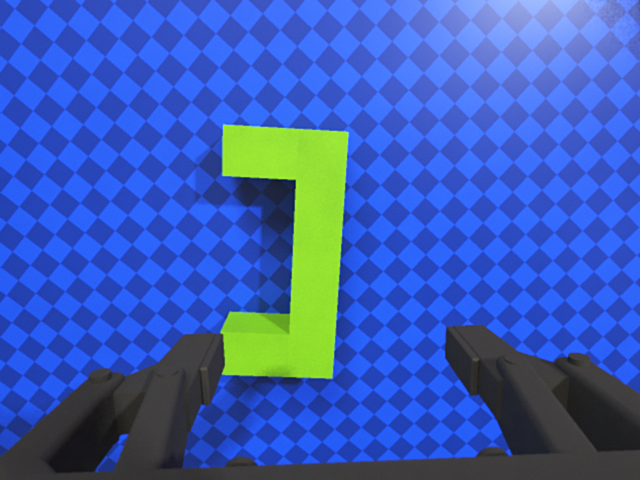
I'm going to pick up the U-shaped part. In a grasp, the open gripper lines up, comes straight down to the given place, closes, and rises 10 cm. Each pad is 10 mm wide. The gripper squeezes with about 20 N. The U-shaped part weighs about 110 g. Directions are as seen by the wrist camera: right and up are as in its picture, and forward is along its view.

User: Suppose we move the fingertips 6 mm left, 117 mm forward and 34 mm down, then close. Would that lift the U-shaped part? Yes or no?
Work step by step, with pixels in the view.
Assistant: Open fingertips: (258, 358) and (374, 354)
Their height above the table: 8 mm
Way in: a finger hits the U-shaped part at (253, 375).
Answer: No
